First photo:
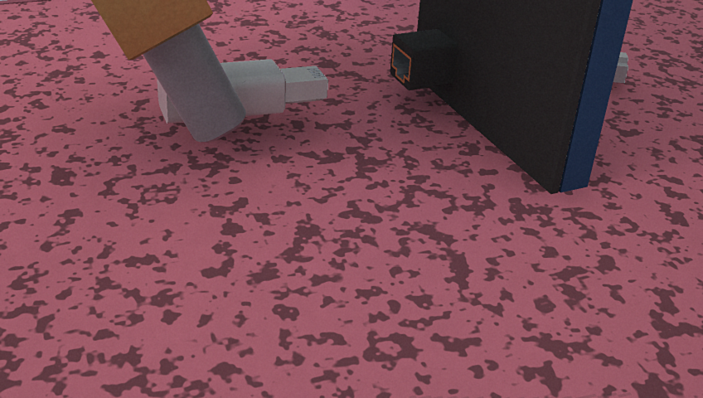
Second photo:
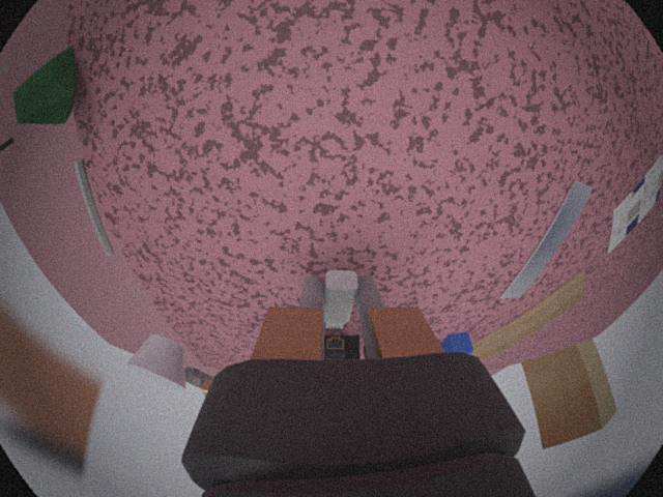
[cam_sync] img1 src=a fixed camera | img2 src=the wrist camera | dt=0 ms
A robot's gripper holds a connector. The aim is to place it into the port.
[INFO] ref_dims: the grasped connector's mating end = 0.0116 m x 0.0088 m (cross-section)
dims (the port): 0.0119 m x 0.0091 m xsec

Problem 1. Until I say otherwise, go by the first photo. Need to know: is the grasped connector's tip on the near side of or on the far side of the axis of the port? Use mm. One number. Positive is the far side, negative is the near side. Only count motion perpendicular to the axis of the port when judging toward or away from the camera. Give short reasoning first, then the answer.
The first photo: leading end at (322, 81), port at (401, 62)
The second photo: leading end at (334, 324), port at (335, 344)
Let g be the gap along the axis, d the offset away from the first photo's camera, and s the offset downward in the first photo
s ≈ 2.8 mm
In the first photo it looks 26.6 mm out along the axis: 0.9 g + 0.44 d = 26.6
In the second photo it looks -2.6 mm across the axis (right is positive): 0.84 d - 0.54 s = -2.6
Solving: g = 30.2 mm, d = -1.3 mm
So: -1.3

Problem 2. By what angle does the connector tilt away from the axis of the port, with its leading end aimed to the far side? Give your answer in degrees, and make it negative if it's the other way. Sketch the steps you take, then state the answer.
If it were straight, the connector would be seen about 70° from end-on
It's seen about 71° from end-on
Its back end leans 71 - 70 = 1° to the far side, so its leading end points to the near side
So: -1

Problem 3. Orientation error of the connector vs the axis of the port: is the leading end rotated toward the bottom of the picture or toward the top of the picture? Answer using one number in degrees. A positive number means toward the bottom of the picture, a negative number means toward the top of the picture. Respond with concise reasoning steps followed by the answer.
Leading end at (322, 81)
50 mm back along its center line: (169, 95)
If it were straight, that would be at (170, 102)
The difference has a component of 7.8 px toward the top of the picture
At about 3.29 px/mm, that's 7.8 / 3.29 = 2.4 mm
Its back end leans asin(2.4 / 50) = 3° that way, so its leading end points toward the bottom of the picture
So: 3
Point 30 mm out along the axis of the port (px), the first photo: (320, 73)
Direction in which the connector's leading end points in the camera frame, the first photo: [0.93, -0.13, 0.34]
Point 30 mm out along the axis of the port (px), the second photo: (337, 327)
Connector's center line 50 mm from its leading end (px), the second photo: (341, 282)
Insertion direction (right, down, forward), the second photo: [-0.03, 0.73, 0.68]
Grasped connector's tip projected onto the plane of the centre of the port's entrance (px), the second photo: (332, 341)
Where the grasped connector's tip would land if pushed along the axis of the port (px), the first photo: (404, 70)

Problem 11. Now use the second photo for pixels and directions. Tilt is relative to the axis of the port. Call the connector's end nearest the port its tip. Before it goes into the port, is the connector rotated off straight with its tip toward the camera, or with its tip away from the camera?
It's rotated with its tip away from the camera.

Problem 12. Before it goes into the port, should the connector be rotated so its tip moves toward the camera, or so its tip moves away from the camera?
It should be rotated so its tip moves toward the camera.

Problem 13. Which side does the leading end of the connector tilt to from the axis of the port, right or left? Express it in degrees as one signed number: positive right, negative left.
-2

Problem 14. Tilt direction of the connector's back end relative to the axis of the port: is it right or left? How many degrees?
Right, 2 deg

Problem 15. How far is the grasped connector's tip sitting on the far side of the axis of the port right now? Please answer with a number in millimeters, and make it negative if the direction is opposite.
1.7
